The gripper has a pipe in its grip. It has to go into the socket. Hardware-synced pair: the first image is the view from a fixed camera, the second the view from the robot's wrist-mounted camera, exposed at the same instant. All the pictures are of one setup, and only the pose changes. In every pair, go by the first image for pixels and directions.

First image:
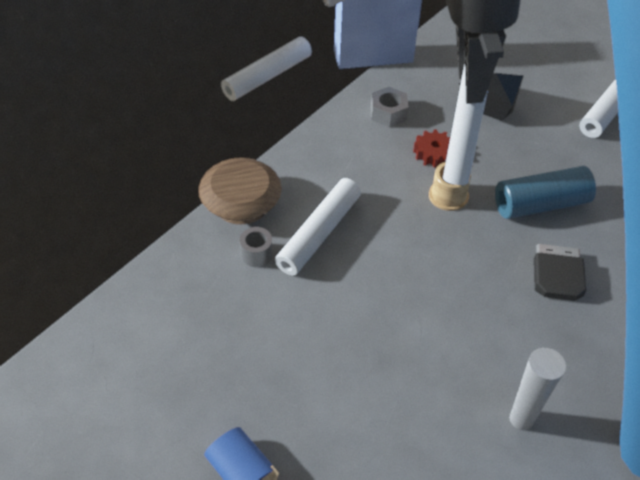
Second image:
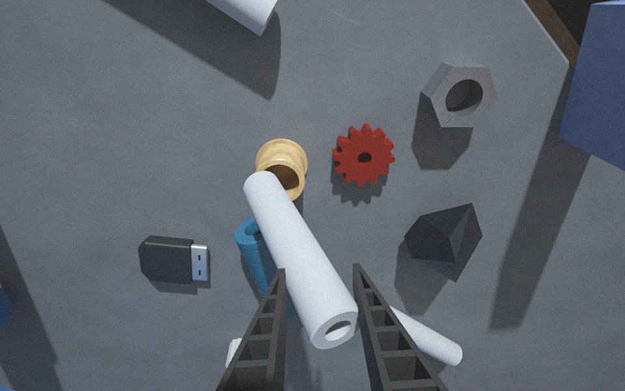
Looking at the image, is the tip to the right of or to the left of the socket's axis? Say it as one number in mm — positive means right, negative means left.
+3.0
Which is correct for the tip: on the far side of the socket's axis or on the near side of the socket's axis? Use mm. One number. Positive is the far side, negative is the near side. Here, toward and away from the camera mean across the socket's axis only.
-9.7
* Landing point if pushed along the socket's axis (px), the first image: [455, 183]
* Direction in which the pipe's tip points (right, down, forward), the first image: [-0.10, 0.87, 0.49]

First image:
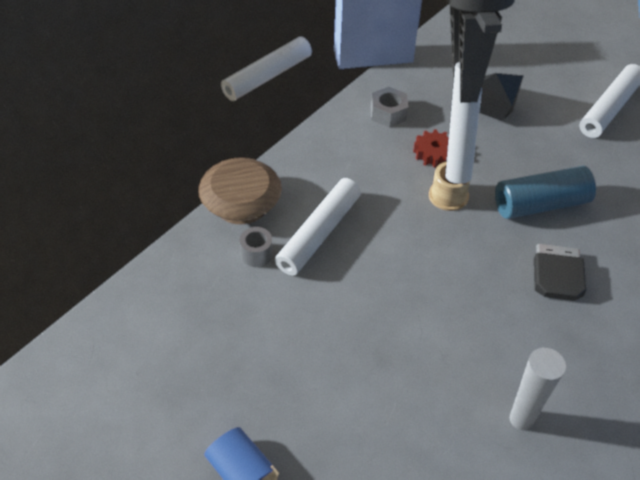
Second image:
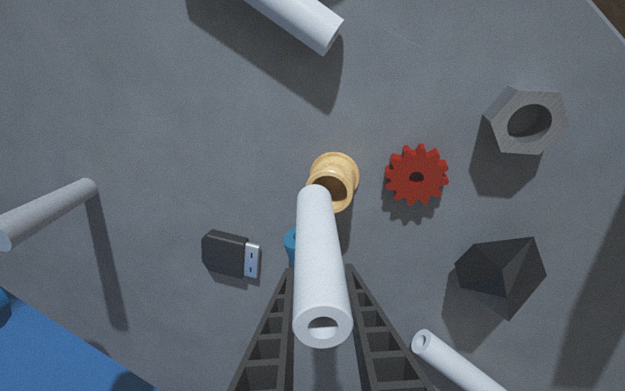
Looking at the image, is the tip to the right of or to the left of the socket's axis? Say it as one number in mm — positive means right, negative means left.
+4.8
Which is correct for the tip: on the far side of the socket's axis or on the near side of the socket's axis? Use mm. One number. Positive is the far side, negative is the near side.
-6.7
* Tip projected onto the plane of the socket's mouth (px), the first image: [458, 181]
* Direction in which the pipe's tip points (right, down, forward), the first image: [0.02, 0.79, 0.61]

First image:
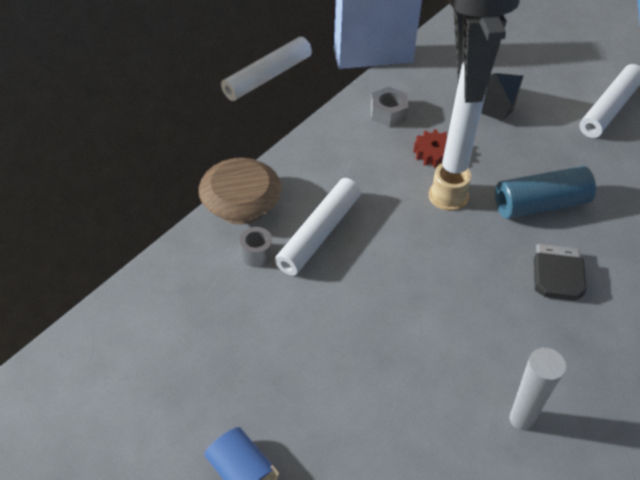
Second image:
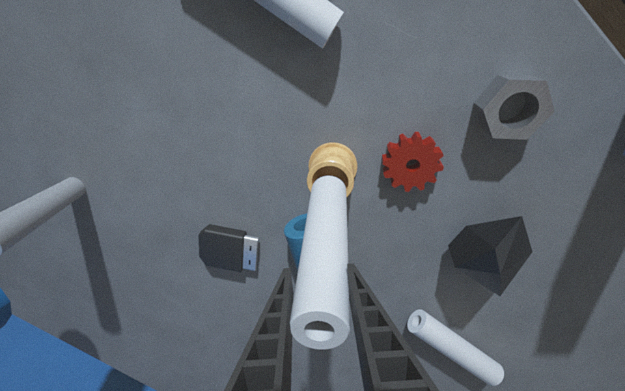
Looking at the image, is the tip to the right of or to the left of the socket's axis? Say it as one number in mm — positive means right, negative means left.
+0.2
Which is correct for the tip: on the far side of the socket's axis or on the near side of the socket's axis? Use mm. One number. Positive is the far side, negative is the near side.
+0.1
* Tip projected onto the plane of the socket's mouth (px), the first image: [453, 174]
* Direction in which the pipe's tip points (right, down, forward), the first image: [-0.03, 0.67, 0.75]

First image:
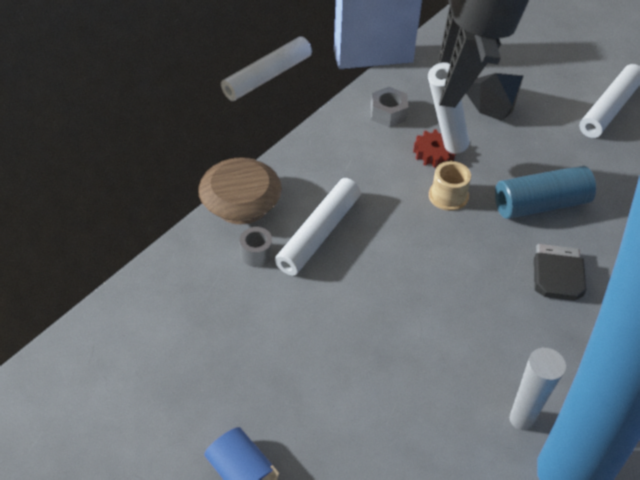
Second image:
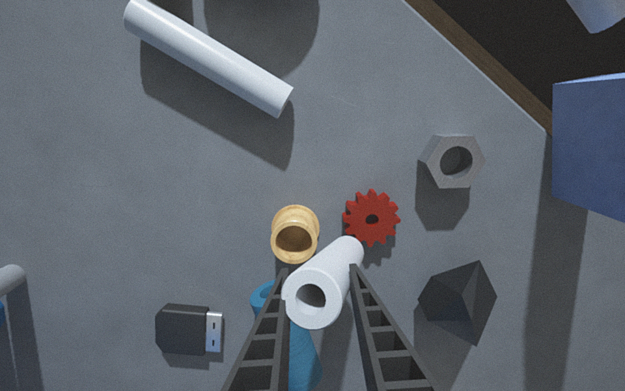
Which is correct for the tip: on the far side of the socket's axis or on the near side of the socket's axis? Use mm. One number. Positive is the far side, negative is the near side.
+33.0
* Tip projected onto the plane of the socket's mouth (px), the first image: [456, 146]
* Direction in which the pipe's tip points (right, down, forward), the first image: [0.26, 0.42, 0.87]

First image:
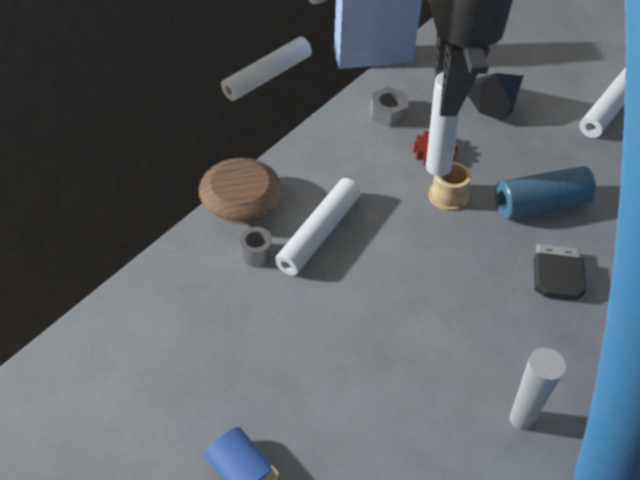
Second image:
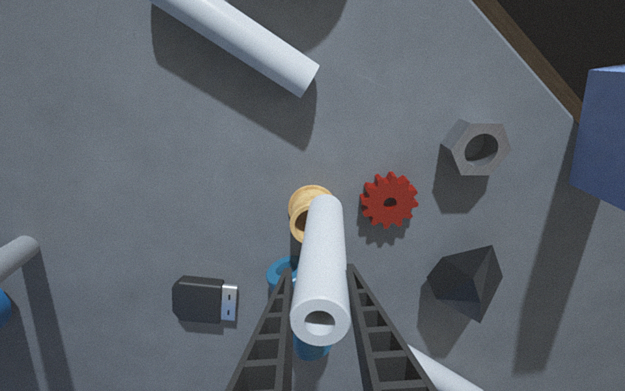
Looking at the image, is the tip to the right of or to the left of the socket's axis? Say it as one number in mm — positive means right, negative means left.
-12.7
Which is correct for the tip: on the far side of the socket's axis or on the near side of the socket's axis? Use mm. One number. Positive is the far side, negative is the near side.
+4.6
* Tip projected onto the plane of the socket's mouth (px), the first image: [438, 167]
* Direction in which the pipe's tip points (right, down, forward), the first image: [0.04, 0.57, 0.82]

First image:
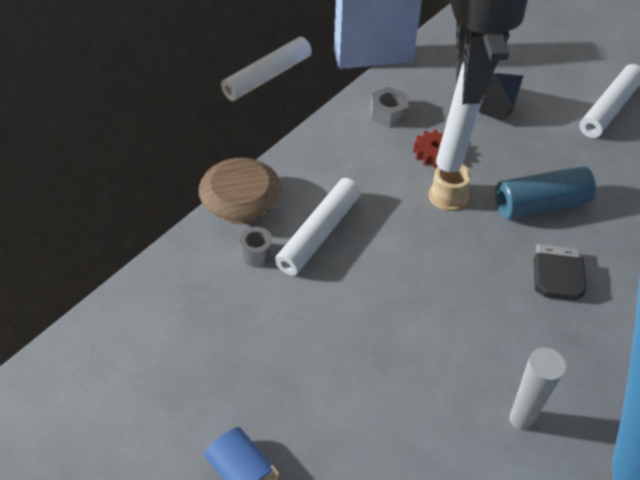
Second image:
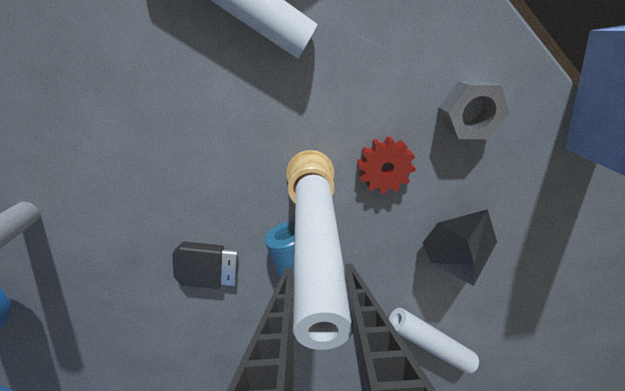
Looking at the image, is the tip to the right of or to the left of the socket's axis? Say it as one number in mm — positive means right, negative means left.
-5.0
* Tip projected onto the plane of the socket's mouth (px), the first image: [447, 173]
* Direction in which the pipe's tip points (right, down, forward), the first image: [-0.08, 0.64, 0.77]
